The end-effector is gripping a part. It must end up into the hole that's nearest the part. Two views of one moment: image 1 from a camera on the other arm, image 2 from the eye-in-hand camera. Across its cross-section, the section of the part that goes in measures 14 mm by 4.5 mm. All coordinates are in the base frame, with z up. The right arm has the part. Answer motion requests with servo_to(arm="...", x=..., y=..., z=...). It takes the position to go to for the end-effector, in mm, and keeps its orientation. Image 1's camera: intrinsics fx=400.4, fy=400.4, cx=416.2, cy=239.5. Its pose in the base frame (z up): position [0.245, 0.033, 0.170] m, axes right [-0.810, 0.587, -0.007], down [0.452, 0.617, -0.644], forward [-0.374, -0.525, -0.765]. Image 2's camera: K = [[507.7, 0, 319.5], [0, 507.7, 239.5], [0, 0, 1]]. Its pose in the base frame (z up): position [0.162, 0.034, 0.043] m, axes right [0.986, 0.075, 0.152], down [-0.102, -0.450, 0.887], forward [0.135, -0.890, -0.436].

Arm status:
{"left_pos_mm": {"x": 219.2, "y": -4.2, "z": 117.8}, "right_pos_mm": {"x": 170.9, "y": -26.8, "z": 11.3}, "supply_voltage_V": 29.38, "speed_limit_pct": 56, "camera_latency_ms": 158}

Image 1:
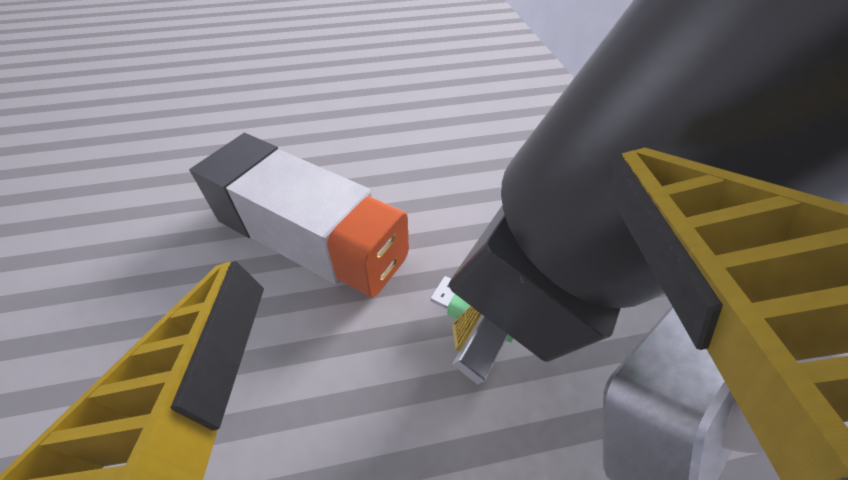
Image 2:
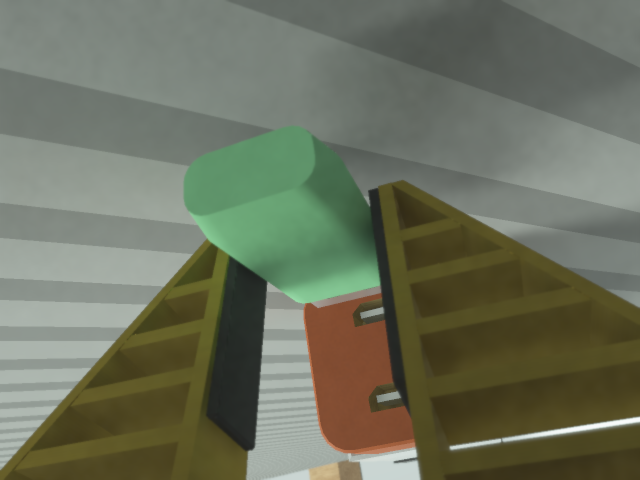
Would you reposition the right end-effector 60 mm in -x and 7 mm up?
servo_to(arm="right", x=110.9, y=-26.8, z=18.3)

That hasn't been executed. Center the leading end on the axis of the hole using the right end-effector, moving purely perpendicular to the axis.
servo_to(arm="right", x=171.1, y=-26.7, z=7.9)
